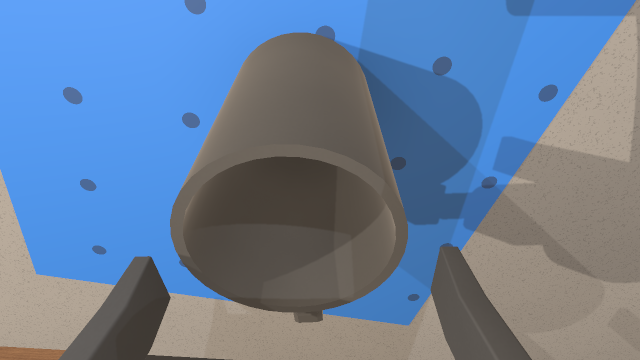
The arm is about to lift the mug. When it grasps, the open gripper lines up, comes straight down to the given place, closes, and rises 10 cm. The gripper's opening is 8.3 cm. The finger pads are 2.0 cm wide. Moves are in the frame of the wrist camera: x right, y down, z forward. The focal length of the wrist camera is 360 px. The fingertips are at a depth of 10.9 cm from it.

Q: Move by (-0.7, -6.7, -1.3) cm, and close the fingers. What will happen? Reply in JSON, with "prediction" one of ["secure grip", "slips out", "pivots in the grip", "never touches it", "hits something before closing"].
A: {"prediction": "never touches it"}
